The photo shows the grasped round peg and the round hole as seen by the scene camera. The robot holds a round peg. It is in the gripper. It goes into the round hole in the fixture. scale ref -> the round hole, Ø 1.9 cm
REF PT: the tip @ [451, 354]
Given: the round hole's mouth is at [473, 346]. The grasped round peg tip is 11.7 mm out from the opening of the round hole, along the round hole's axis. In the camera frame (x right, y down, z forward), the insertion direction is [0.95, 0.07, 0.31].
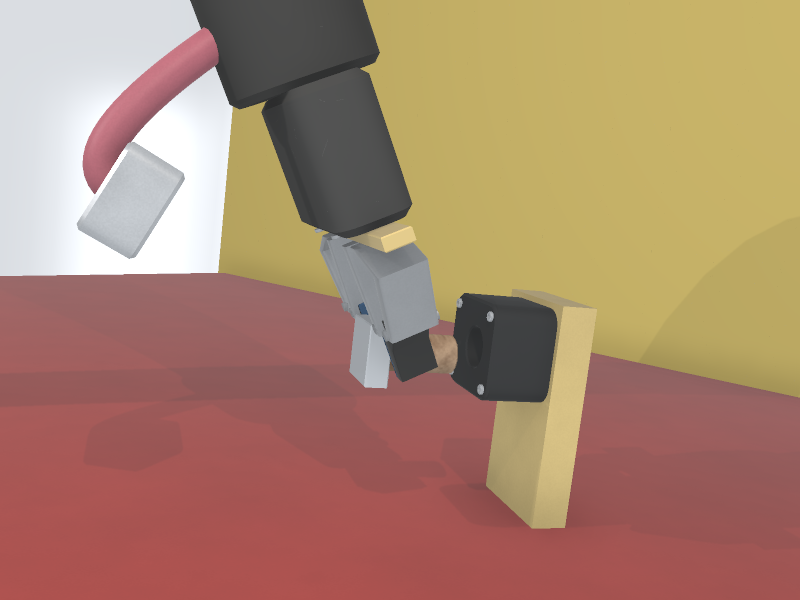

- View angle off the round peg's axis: 68°
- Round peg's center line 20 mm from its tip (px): [410, 352]
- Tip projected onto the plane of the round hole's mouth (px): [475, 355]
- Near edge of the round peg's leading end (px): [458, 355]

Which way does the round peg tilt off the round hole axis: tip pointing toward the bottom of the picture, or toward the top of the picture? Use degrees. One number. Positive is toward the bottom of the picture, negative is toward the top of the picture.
0

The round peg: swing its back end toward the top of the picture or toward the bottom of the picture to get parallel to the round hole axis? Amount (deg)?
0°
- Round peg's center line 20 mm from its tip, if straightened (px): [410, 352]
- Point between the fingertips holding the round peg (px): [404, 362]

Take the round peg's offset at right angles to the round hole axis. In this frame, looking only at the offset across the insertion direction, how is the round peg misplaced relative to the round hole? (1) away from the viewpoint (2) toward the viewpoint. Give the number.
2

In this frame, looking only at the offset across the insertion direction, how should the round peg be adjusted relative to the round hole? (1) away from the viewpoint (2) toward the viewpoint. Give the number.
1
